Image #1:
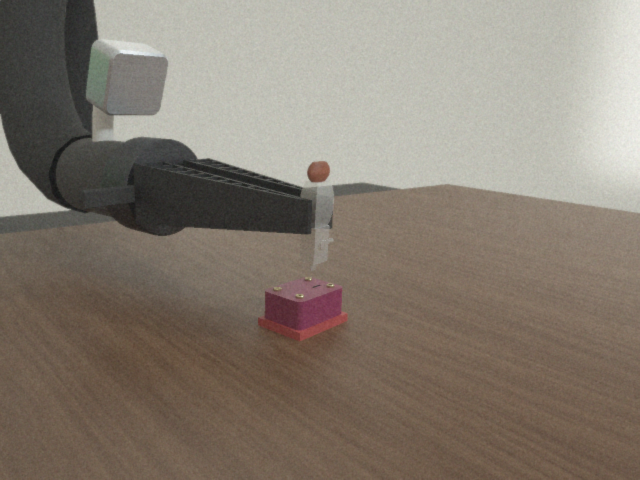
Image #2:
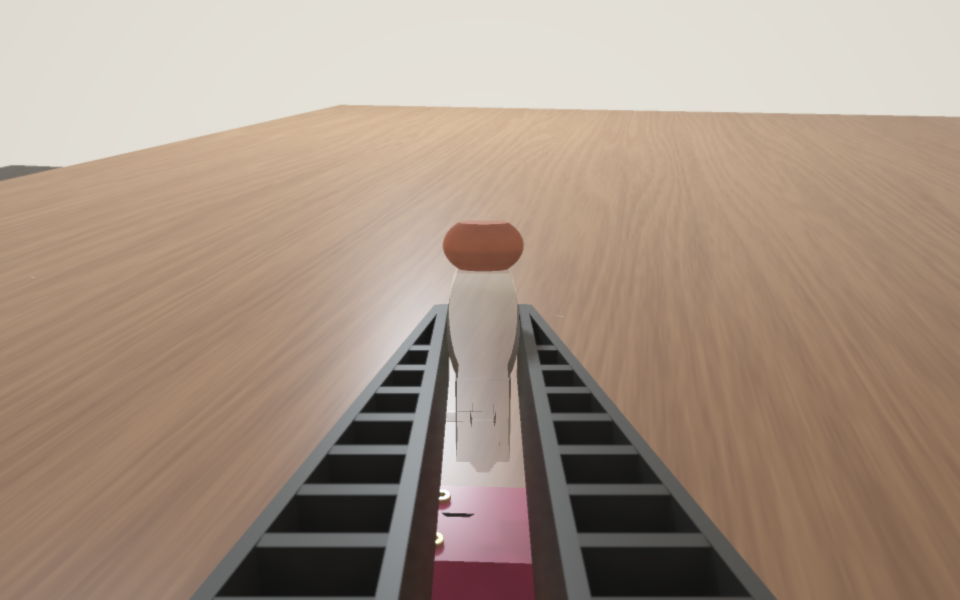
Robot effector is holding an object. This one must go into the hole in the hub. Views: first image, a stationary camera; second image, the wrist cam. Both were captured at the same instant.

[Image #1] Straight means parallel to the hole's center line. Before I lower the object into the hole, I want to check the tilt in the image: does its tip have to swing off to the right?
Yes
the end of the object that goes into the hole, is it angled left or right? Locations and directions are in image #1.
left
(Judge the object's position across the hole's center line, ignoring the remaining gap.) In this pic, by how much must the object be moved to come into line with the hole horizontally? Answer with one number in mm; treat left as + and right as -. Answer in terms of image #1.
-2.3 mm
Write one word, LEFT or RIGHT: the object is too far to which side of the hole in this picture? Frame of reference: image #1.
LEFT
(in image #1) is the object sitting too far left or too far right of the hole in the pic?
too far left
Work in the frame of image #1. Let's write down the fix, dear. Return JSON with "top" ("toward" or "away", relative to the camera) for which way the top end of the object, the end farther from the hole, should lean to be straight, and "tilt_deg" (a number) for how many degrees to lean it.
{"top": "away", "tilt_deg": 2}
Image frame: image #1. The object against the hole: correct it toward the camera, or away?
away
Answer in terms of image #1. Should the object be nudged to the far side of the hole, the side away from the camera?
Yes
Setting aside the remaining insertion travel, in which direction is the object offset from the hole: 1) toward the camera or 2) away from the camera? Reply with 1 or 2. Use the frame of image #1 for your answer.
1
